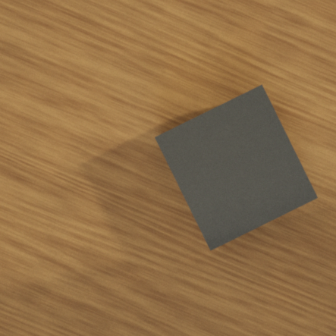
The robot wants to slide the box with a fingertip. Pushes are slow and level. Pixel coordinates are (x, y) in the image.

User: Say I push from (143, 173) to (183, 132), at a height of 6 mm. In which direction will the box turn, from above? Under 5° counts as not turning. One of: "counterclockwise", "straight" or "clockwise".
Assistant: clockwise
